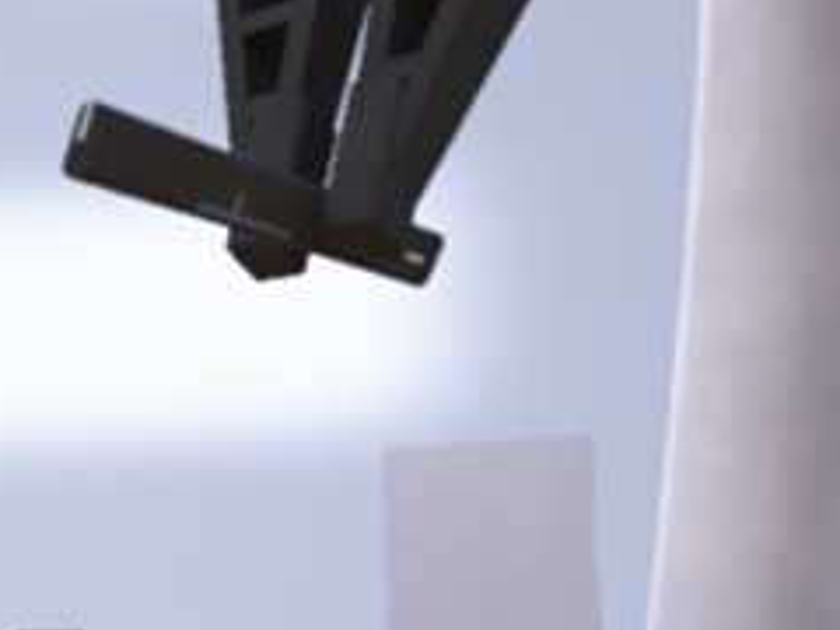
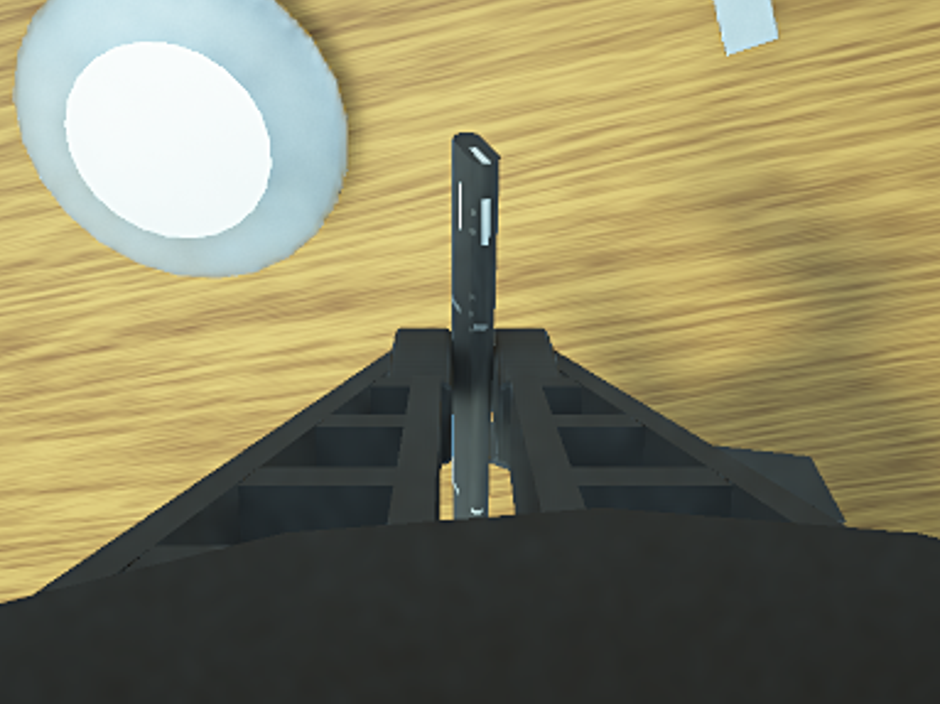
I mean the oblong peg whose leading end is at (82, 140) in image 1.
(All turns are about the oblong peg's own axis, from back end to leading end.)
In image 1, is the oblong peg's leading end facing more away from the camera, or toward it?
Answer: Toward
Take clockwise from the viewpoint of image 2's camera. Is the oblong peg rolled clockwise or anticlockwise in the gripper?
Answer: Anticlockwise
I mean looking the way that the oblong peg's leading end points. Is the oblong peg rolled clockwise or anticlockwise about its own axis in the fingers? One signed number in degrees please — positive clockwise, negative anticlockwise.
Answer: -22
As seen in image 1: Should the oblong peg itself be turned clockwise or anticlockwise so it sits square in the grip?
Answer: Anticlockwise
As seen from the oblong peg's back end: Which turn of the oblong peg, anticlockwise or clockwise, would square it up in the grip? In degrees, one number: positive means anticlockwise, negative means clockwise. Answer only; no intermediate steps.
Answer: -22
